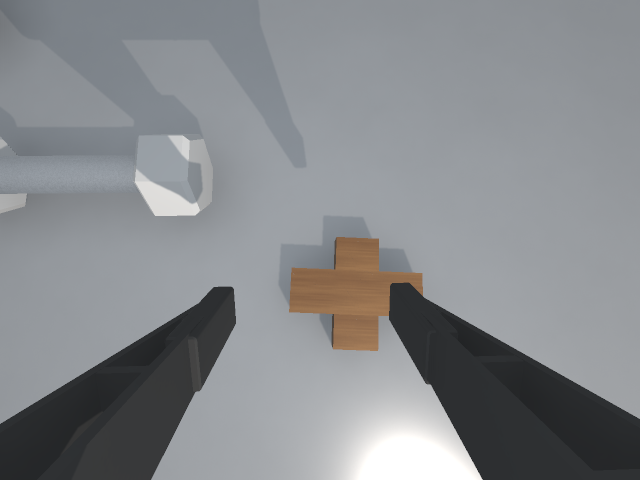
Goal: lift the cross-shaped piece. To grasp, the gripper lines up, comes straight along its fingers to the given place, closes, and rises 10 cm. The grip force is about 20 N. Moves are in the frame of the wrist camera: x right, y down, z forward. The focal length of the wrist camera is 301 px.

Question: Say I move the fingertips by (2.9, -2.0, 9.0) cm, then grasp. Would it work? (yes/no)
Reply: yes

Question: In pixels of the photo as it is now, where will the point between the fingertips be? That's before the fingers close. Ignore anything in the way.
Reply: (357, 248)
